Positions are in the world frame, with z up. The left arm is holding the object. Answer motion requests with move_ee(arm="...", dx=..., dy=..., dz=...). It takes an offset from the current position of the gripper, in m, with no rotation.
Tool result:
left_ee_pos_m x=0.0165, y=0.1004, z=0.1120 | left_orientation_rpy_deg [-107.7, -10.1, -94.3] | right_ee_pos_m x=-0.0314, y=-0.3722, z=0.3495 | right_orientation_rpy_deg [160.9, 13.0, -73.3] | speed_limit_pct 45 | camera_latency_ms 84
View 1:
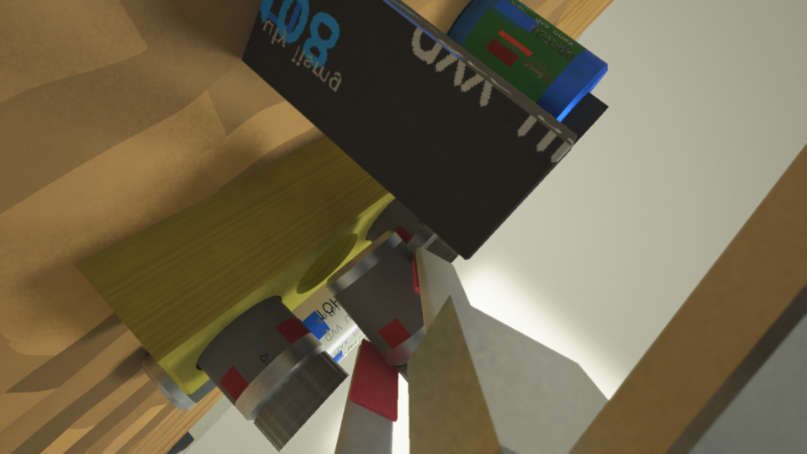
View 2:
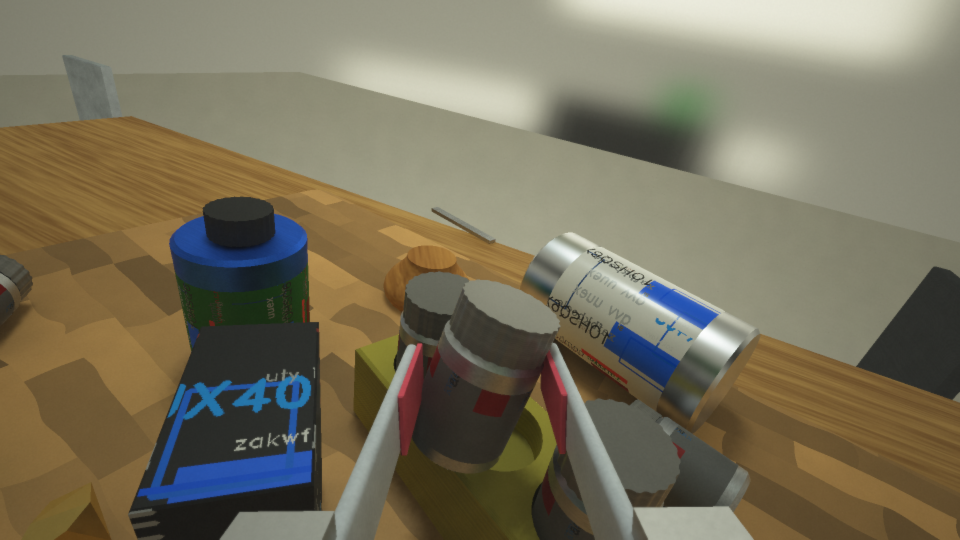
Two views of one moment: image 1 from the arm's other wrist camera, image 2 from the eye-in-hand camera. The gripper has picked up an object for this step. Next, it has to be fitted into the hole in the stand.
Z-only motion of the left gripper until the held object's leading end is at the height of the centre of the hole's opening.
move_ee(arm="left", dx=0.0000, dy=0.0000, dz=-0.0104)
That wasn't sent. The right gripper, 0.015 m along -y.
move_ee(arm="right", dx=0.0000, dy=-0.0150, dz=0.0000)
